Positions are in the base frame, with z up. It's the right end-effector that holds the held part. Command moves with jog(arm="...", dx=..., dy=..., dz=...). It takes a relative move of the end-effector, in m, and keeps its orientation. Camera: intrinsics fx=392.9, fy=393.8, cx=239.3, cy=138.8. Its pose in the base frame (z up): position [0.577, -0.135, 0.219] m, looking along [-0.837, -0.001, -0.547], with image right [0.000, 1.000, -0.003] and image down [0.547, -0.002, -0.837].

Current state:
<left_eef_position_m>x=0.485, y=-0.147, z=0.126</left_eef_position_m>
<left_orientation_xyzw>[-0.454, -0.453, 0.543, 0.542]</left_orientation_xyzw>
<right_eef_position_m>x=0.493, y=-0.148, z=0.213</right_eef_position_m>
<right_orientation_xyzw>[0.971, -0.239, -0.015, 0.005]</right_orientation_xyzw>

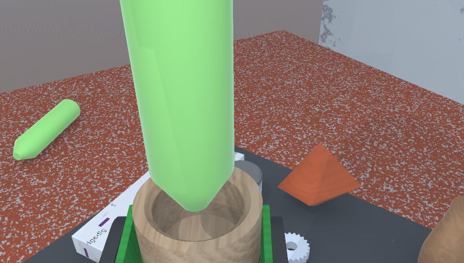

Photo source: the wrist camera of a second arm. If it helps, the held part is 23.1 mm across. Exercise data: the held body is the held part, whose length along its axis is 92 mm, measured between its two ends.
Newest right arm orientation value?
[0.971, -0.239, -0.015, 0.005]

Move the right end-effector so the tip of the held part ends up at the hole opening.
jog(arm="right", dx=-0.002, dy=0.001, dz=-0.001)

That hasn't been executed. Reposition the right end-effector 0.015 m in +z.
jog(arm="right", dx=0.000, dy=0.000, dz=0.015)
